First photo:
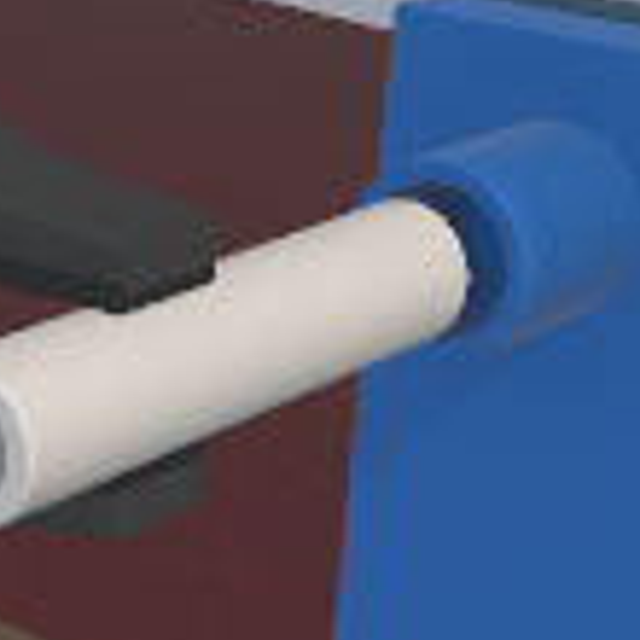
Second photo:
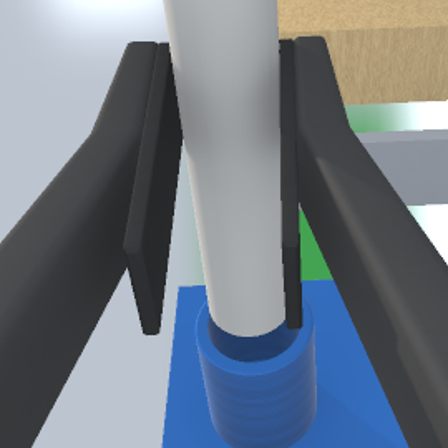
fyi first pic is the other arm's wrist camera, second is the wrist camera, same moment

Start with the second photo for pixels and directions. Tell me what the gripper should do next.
It's lined up and straight, so push it straight in.
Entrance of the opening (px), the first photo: [433, 263]
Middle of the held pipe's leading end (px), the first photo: [404, 271]
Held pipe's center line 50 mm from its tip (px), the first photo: [100, 391]
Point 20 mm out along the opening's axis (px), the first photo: [325, 303]
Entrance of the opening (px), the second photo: [254, 322]
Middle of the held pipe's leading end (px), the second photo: [250, 302]
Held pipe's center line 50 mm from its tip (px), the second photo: [225, 50]
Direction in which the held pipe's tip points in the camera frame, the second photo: [0.01, 0.76, 0.65]
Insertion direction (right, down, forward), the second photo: [0.02, 0.76, 0.65]
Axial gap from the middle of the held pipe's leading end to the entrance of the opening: 5.5 mm
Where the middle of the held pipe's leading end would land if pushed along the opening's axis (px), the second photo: [252, 323]
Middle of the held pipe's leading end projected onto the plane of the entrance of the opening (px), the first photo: [432, 260]

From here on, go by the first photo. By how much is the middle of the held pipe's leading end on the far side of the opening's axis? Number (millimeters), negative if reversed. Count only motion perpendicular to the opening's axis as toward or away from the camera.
-0.1

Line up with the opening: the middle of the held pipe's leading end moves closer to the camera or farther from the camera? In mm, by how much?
Farther, 0.1 mm
